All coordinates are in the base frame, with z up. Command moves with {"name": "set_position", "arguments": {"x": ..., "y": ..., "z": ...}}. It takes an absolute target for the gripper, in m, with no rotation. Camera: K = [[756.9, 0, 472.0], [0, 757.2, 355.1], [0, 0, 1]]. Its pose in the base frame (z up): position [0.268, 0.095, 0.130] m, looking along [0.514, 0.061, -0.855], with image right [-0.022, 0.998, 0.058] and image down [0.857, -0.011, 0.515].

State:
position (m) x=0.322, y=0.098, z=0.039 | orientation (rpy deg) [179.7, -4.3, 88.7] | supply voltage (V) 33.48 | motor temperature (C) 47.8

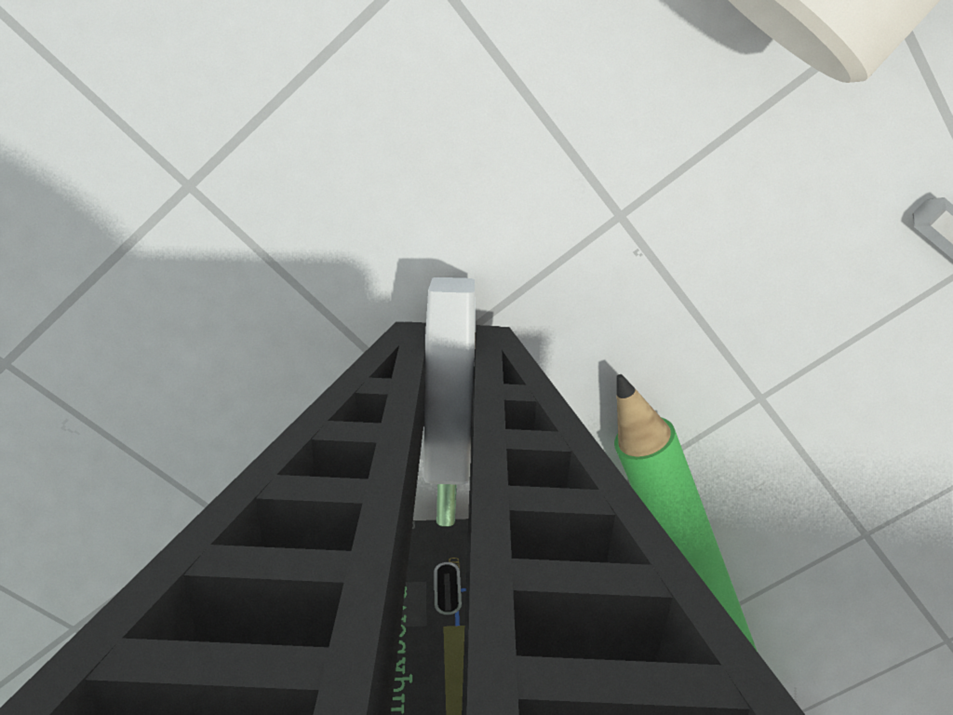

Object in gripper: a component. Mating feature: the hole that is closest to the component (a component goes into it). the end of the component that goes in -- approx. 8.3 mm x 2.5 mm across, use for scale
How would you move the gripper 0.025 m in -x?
{"name": "set_position", "arguments": {"x": 0.297, "y": 0.098, "z": 0.039}}
